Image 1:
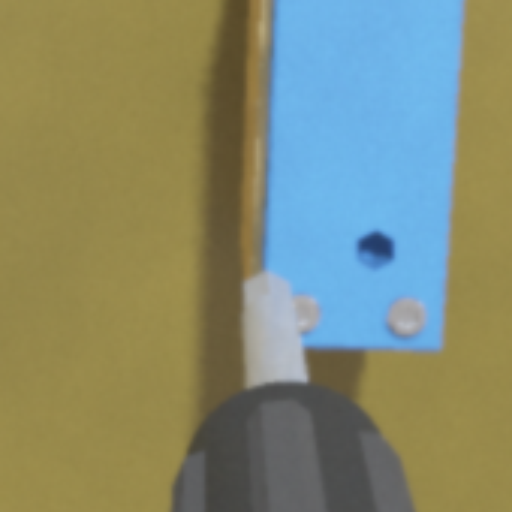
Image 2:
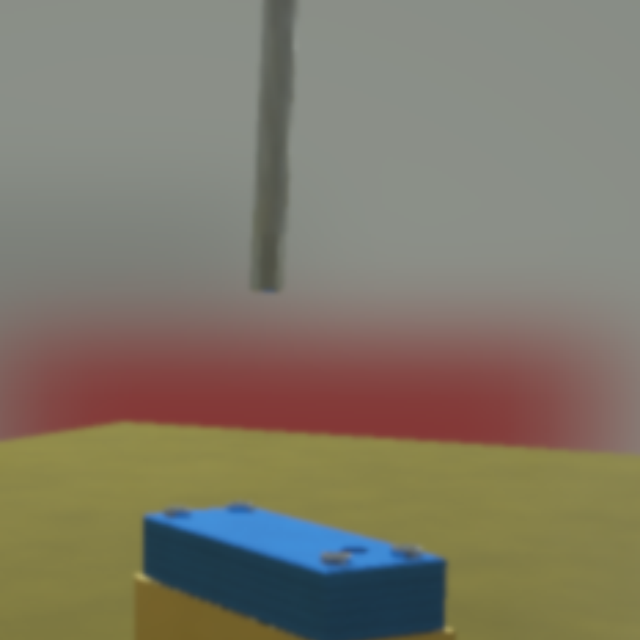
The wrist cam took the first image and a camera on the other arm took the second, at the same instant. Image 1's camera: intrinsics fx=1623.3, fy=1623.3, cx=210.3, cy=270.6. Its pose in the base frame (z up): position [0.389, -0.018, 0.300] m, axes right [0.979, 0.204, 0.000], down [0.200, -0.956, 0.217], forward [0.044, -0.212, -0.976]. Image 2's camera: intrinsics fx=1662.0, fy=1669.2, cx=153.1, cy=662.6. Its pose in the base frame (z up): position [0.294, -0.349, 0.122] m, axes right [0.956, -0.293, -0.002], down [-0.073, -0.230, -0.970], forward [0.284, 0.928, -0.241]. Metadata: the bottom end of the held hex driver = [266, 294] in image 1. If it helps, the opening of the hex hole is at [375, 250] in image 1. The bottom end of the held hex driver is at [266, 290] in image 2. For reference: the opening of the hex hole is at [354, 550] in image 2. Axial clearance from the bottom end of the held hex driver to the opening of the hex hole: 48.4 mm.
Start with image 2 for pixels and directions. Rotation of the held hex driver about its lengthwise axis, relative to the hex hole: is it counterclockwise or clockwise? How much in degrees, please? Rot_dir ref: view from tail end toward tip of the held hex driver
counterclockwise, 2°
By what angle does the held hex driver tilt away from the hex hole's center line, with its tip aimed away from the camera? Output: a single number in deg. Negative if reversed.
3
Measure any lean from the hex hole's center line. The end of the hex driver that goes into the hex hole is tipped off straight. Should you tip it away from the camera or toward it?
toward
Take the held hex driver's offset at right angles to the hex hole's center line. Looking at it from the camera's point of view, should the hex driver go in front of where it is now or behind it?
behind
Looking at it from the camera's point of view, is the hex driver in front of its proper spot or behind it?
front
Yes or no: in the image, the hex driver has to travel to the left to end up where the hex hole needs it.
No
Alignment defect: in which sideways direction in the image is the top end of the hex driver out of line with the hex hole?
Right
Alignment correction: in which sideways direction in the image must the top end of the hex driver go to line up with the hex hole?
Left
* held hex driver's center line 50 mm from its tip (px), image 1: [285, 462]
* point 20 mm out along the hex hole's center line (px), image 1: [390, 280]
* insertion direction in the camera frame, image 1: [0.00, -0.22, 0.98]
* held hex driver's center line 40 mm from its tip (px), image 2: [278, 56]
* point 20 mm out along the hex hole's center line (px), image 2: [357, 445]
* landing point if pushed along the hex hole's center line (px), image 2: [262, 554]
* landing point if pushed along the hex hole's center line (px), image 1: [255, 217]
